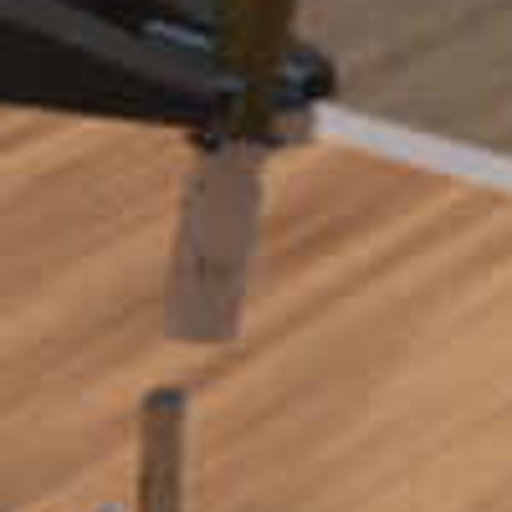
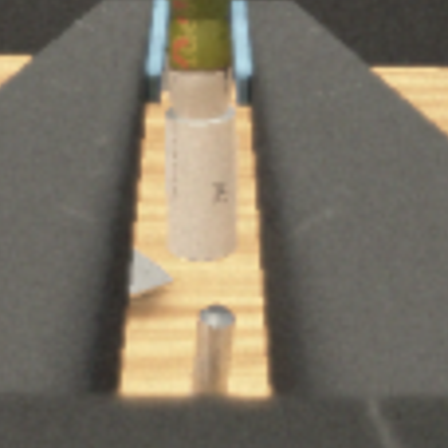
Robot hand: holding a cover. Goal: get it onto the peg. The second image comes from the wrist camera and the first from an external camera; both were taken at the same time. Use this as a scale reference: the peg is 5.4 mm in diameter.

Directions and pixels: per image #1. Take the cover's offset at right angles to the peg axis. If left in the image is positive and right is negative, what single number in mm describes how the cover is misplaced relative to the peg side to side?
-3.6 mm

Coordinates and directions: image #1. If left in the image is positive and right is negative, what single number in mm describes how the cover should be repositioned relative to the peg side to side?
+3.6 mm

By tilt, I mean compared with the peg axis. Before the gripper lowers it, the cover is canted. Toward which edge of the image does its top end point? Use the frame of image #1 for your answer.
Right

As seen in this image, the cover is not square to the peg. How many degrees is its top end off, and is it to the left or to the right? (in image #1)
6 degrees, to the right

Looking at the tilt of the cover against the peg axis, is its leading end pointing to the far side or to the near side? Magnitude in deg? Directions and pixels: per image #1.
near side, 4°
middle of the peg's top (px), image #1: [166, 391]
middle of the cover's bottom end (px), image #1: [198, 330]
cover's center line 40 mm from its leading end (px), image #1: [251, 27]
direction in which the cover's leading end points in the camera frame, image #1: [-0.17, 0.98, 0.12]
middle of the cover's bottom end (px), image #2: [202, 247]
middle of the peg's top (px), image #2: [218, 309]
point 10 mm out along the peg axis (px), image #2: [225, 243]
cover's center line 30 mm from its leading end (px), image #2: [199, 40]
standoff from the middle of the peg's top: 8.1 mm
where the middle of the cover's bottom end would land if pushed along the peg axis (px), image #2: [196, 300]
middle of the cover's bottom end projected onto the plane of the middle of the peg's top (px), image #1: [194, 390]

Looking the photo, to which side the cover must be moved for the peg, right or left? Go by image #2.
Right

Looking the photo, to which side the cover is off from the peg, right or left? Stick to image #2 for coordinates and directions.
Left

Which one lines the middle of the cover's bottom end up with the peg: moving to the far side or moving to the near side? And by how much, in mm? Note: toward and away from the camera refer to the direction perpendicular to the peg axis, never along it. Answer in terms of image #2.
near side, 1.8 mm

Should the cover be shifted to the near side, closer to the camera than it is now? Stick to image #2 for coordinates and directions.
Yes
